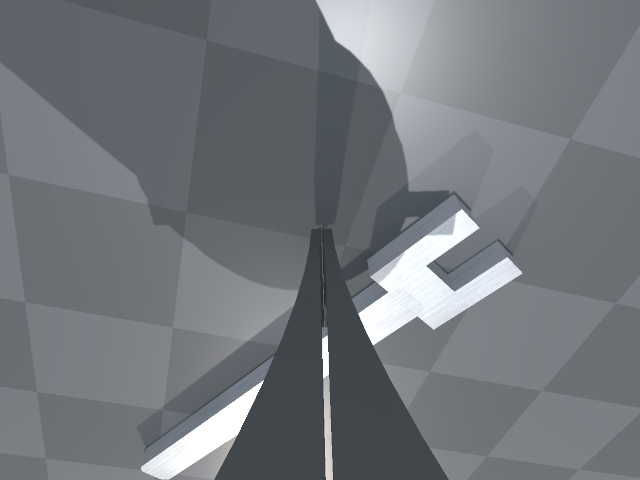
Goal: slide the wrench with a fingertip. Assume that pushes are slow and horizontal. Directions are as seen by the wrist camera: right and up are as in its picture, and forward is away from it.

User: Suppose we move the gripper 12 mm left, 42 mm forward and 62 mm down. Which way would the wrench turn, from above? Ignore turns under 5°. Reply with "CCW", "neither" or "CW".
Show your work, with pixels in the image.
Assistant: The push goes from (322, 246) to (296, 380).
In the image, it goes mostly down.
The center of mass is at (303, 363).
The push's line passes through the center of mass.
Pushing down, through the center of mass, slides it with almost no turn.
Answer: neither
